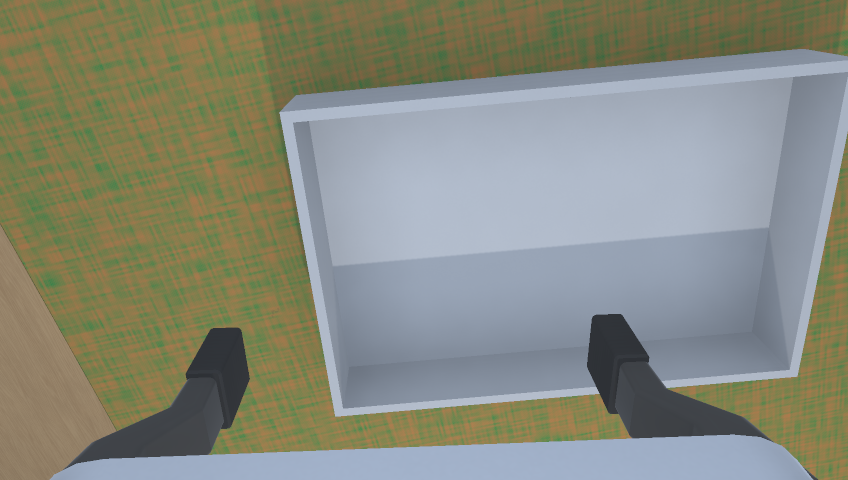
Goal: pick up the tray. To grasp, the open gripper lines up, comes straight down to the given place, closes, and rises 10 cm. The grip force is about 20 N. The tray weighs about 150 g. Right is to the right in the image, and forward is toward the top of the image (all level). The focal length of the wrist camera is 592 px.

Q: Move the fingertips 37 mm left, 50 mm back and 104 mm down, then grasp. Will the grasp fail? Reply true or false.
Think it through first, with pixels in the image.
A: Open fingertips: (234, 313) and (424, 306)
Their height above the table: 18 mm
Way in: clear.
The fingers overlap it by 16 mm from their tips.
Width at the pads: 4 mm
Once gripped, the pads press on it head-on.
Weight: about 150 g
Center of mass: (553, 235), 102 mm horizontally from the middle of where it's gripped
The pads can hold that.
Answer: false
